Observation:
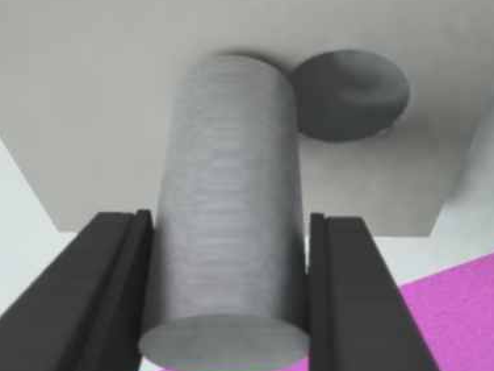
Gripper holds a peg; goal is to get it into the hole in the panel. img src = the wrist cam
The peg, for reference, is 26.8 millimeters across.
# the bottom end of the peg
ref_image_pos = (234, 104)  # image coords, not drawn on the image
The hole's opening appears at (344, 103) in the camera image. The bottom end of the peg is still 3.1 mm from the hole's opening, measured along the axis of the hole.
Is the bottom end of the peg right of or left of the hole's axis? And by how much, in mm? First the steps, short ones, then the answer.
Tip at (234, 104), hole at (344, 103)
Gap along the axis ≈ 3.1 mm
Pushed straight in, it lands at (235, 94)
Its miss has a component of 108.2 px left
Scale that way ≈ 4.46 px/mm
Offset = 108.2 / 4.46 = 24.3 mm
Answer: Left, 24.3 mm

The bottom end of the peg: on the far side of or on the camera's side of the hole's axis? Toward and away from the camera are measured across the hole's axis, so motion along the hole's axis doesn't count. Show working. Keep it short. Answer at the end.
Tip at (234, 104), hole at (344, 103)
Gap along the axis ≈ 3.1 mm
Pushed straight in, it lands at (235, 94)
Its miss has a component of 8.8 px towards the camera
Scale that way ≈ 3.21 px/mm
Offset = 8.8 / 3.21 = 2.7 mm
Answer: Camera's side

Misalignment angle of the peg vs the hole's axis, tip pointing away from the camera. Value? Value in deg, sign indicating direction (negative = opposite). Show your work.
Tip at (234, 104)
50 mm back along its center line: (227, 321)
If it were straight, that would be at (215, 324)
The difference has a component of 3.1 px towards the camera
At about 2.44 px/mm, that's 3.1 / 2.44 = 1.3 mm
Its back end leans asin(1.3 / 50) = 1° that way, so its tip points away from the camera
Answer: 1

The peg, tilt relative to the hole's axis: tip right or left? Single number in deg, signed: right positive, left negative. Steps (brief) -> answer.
Tip at (234, 104)
50 mm back along its center line: (227, 321)
If it were straight, that would be at (215, 324)
The difference has a component of 13.0 px right
At about 6.14 px/mm, that's 13.0 / 6.14 = 2.1 mm
Its back end leans asin(2.1 / 50) = 2° that way, so its tip points left
Answer: -2

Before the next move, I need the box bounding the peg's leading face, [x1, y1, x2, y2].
[172, 56, 295, 145]

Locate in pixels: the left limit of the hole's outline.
(278, 103)

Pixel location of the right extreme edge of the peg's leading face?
(295, 103)

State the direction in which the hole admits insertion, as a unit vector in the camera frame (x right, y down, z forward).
[0.00, -0.81, 0.59]

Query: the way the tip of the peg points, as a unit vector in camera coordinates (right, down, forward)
[-0.04, -0.79, 0.61]
